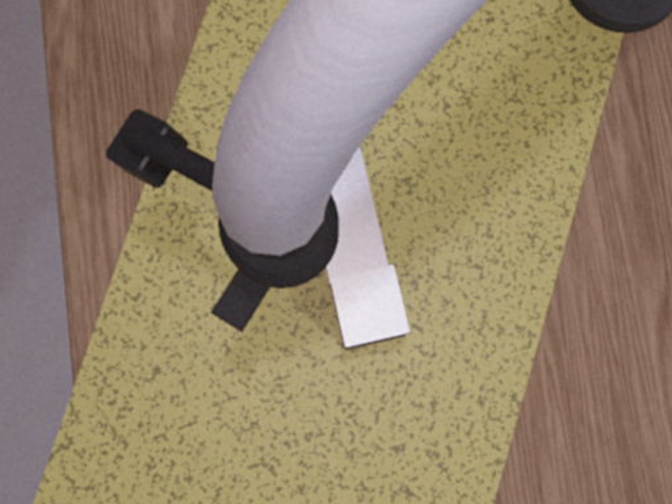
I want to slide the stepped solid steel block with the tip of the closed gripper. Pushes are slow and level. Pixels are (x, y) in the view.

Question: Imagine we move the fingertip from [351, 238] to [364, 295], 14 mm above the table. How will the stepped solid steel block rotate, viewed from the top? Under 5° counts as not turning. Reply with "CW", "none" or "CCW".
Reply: none
